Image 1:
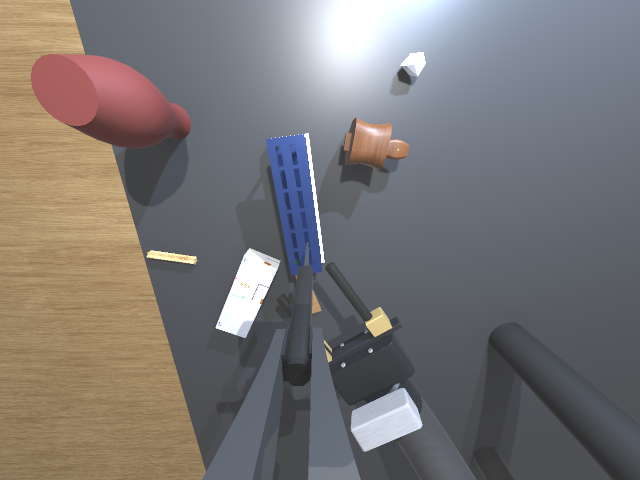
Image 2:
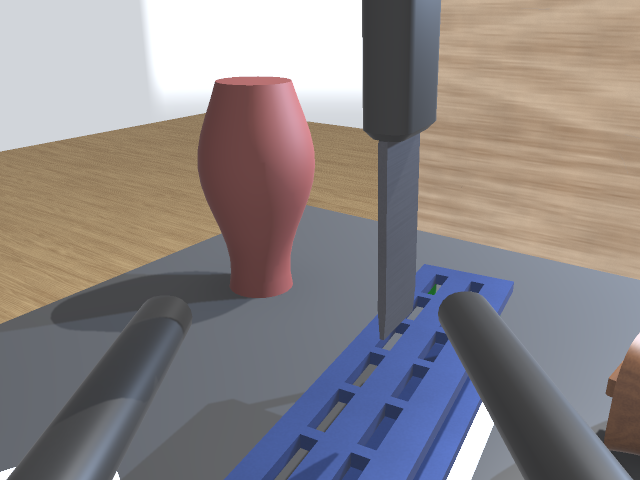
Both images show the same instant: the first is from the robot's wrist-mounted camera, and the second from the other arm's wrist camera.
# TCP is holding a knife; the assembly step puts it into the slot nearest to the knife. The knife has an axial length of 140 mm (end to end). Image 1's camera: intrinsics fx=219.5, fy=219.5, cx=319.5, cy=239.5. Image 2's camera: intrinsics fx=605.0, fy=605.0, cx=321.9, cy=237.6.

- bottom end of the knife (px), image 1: (308, 248)
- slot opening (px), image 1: (306, 239)
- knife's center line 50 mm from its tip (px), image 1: (305, 273)
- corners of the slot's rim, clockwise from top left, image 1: (303, 231), (307, 231), (310, 246), (305, 247)
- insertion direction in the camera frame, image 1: [-0.02, -0.34, 0.94]
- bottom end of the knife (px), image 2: (396, 324)
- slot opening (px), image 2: (381, 425)
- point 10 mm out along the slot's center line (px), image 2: (382, 395)
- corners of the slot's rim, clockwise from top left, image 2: (385, 403), (403, 408), (376, 450), (356, 443)
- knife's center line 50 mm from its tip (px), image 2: (400, 135)
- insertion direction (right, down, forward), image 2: [0.00, 0.93, 0.36]
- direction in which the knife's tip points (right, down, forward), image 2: [0.03, 0.92, 0.40]
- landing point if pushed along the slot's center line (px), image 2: (391, 427)
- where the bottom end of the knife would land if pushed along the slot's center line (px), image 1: (308, 238)

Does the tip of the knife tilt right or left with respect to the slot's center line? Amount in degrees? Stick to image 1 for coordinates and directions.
0 deg

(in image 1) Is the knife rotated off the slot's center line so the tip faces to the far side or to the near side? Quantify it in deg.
near side, 3 deg

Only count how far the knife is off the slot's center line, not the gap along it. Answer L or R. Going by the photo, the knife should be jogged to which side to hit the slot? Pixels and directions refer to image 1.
L

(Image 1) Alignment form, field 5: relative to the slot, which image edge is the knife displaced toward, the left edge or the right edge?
Right edge

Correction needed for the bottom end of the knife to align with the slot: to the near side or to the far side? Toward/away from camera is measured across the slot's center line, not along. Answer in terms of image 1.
far side

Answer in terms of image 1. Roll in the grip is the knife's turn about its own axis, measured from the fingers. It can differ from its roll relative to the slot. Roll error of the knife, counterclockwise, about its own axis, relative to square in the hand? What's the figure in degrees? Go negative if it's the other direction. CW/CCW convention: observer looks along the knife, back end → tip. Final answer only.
0

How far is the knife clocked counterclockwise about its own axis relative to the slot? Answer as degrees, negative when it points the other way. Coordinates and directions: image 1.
-5

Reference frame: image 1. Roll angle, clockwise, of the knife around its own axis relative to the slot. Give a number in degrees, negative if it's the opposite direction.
5

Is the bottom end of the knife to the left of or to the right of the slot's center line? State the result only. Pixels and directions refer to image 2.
right

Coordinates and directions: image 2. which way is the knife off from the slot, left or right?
right
